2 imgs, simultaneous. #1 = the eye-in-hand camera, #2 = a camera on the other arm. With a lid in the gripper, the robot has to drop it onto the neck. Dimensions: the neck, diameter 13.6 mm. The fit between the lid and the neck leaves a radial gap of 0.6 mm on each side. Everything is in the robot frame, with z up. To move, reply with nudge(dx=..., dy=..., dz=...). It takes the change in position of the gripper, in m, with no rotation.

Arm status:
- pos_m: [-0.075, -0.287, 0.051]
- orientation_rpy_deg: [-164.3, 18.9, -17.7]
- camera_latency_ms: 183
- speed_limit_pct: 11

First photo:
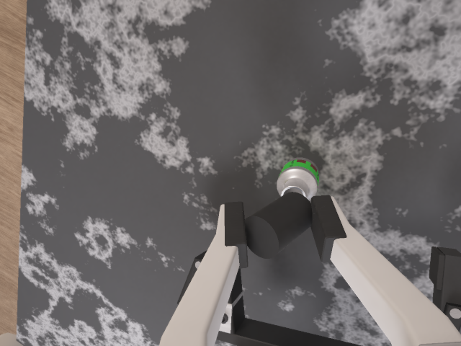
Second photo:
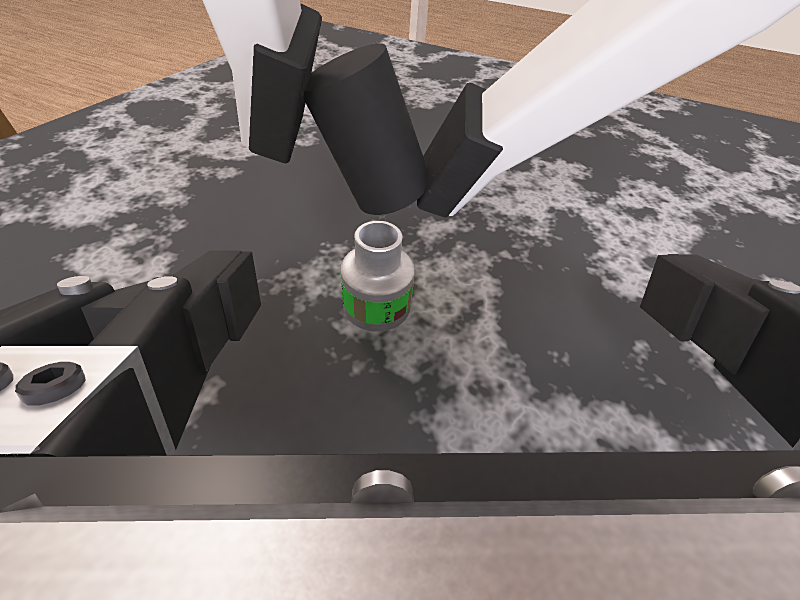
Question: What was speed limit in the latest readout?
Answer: 11%
